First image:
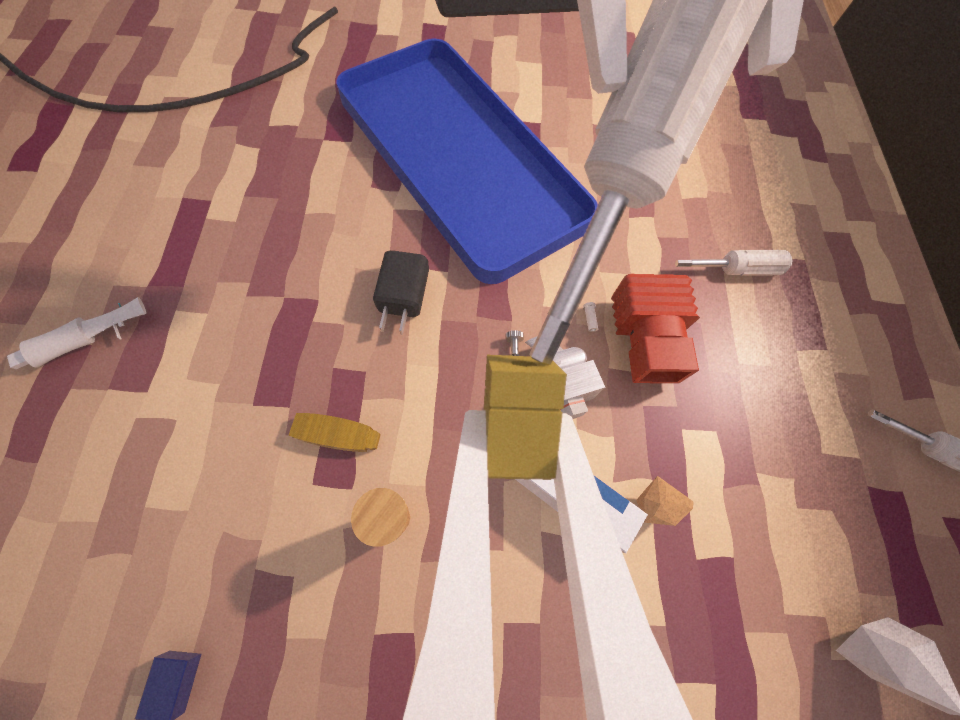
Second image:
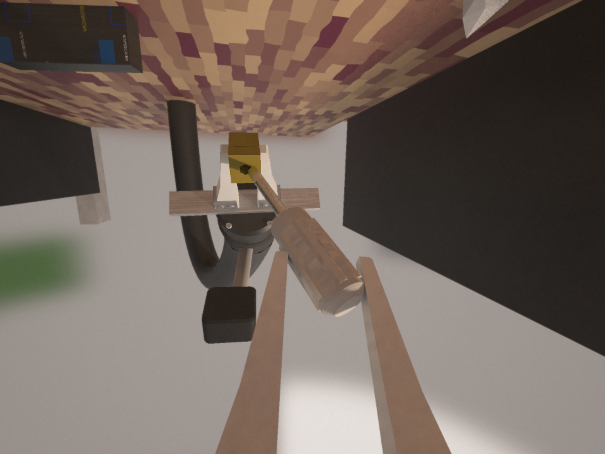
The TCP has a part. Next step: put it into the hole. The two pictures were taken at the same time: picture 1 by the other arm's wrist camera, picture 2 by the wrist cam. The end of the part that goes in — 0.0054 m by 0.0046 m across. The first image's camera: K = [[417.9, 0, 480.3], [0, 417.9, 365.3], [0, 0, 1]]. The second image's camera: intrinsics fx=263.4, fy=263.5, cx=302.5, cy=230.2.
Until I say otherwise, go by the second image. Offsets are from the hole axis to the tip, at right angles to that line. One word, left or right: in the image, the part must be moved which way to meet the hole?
left

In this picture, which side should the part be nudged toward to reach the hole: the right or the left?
It should be nudged toward the left.

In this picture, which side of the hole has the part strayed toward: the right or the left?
It has strayed toward the right.

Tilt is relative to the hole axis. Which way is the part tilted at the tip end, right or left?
Left

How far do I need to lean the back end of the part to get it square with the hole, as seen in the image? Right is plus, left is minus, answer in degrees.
-20°

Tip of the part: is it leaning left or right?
Left.
